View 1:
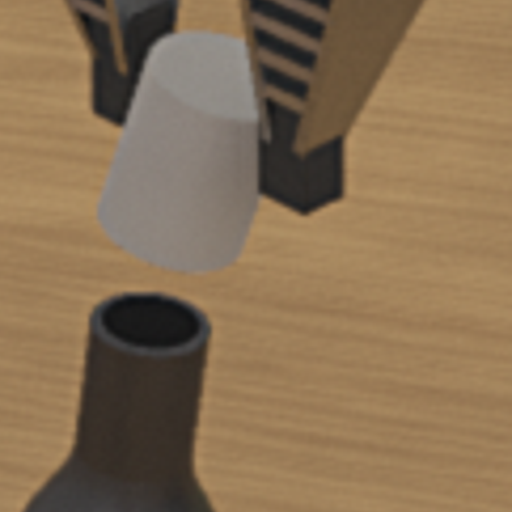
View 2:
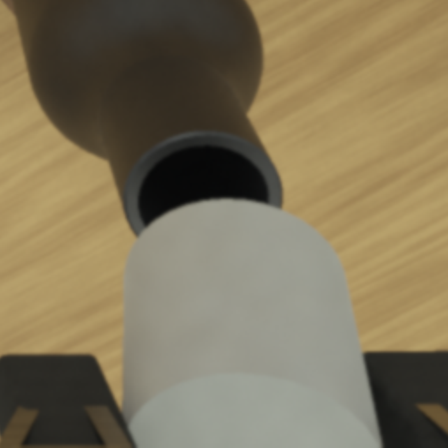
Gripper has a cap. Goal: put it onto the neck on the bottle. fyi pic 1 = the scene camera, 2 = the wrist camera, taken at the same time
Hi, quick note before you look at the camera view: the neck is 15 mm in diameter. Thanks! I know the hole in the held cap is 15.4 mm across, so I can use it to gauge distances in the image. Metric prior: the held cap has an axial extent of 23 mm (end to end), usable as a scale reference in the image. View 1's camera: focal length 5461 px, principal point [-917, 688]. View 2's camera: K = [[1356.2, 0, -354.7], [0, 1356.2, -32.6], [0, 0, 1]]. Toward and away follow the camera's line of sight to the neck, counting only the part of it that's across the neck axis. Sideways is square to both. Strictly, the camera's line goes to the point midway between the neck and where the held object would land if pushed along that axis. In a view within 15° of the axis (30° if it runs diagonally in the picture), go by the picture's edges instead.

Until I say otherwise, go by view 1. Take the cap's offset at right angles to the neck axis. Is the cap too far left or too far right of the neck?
right

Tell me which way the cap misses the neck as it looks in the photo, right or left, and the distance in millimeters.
Right, 0.7 millimeters

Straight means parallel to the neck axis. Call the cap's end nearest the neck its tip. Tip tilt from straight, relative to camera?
2° away from the camera.

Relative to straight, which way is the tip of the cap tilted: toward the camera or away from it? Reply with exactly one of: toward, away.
away

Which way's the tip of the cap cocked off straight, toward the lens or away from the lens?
Away

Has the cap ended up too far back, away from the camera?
Yes

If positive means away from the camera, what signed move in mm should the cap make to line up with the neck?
-0.7 mm

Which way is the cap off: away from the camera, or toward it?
away

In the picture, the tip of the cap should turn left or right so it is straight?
right
